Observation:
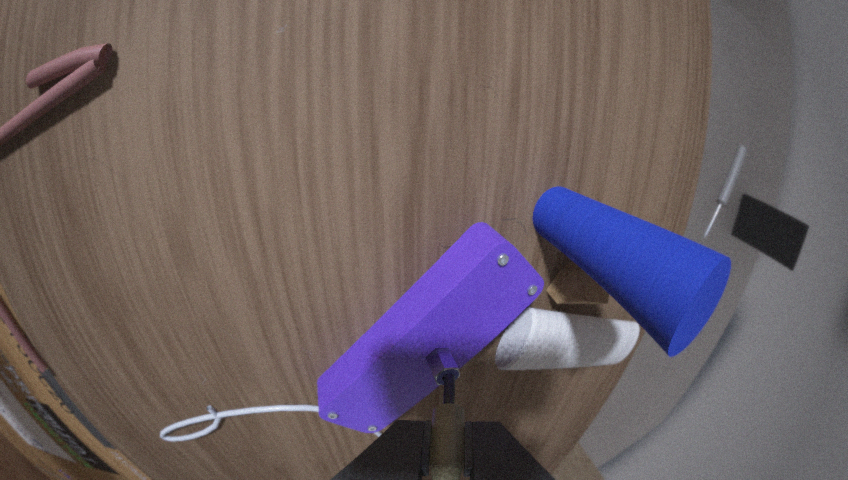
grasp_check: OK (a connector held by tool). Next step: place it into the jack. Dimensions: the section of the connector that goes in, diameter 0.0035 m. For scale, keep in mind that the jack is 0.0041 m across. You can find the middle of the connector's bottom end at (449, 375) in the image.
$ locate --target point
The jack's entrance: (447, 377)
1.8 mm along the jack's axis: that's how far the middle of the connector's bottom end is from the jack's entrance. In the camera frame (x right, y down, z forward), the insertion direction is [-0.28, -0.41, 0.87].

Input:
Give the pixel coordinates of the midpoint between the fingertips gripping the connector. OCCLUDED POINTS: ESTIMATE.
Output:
(448, 426)
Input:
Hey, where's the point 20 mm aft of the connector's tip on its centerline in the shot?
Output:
(448, 428)
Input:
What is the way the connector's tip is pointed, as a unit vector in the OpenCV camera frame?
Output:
[0.08, -0.47, 0.88]
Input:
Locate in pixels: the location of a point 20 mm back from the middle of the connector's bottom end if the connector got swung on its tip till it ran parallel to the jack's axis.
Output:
(472, 423)
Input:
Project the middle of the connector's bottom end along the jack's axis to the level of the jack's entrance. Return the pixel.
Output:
(447, 371)
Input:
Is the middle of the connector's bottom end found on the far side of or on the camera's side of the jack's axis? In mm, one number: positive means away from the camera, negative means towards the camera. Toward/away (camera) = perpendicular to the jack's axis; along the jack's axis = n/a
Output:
-3
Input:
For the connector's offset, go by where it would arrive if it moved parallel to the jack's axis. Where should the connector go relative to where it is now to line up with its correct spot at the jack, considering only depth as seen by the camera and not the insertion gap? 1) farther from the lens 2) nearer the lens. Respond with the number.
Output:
1
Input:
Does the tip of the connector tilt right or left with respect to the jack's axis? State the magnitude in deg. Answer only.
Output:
20.3° right
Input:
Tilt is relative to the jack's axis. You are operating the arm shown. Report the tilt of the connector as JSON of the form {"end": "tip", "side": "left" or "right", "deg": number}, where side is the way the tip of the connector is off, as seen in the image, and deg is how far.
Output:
{"end": "tip", "side": "right", "deg": 20.3}
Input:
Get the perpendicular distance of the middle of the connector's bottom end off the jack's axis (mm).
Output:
3
